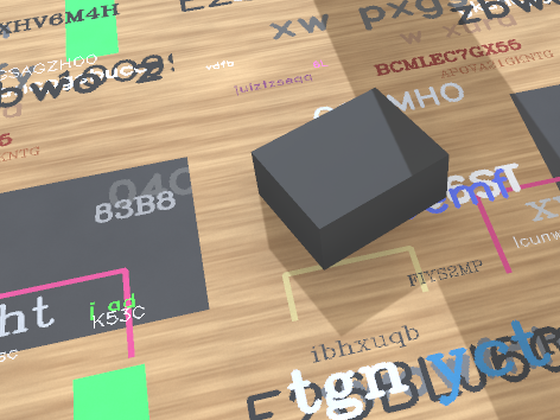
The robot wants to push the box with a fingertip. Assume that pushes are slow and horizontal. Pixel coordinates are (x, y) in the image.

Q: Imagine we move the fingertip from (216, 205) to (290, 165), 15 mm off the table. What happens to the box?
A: It slides, and turns clockwise by about 25° (seen from above).
